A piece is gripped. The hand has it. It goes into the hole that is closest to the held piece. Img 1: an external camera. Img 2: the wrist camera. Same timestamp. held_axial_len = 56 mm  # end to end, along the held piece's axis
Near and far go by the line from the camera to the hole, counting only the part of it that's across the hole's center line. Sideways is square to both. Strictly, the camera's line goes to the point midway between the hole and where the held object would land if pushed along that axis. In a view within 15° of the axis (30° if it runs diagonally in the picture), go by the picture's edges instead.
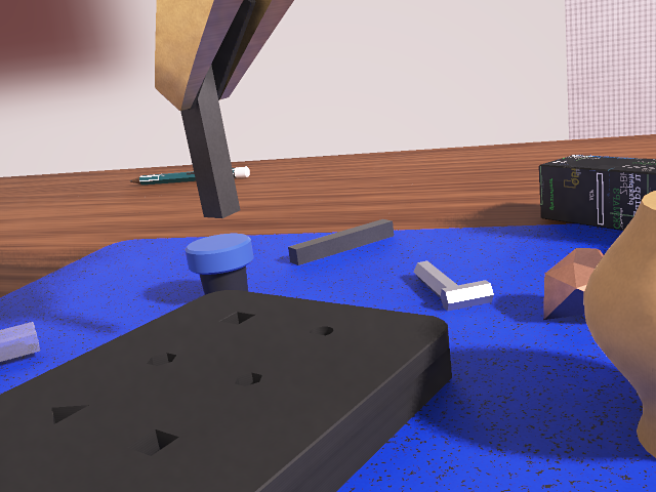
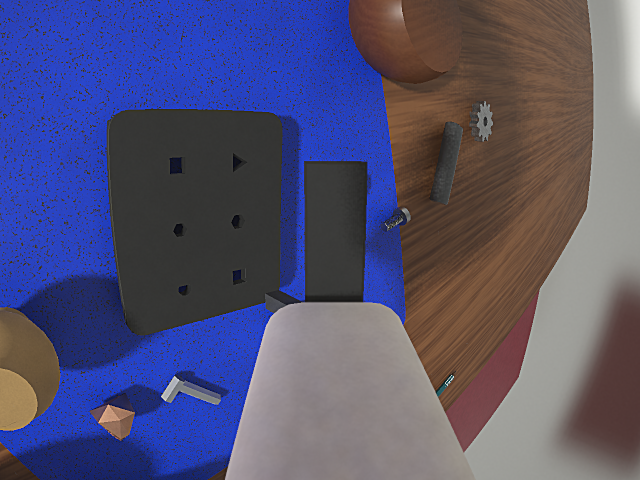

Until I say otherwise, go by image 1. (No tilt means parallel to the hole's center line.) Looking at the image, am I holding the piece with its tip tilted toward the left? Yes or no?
No

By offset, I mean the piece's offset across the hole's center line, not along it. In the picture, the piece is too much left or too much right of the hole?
Too much right

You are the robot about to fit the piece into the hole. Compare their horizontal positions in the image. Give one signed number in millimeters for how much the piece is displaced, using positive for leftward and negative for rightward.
-0.9 mm

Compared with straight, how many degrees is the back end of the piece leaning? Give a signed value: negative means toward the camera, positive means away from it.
-2.9°

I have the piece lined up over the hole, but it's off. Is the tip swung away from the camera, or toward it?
Away from the camera.

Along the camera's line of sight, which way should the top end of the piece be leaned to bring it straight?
Away from the camera
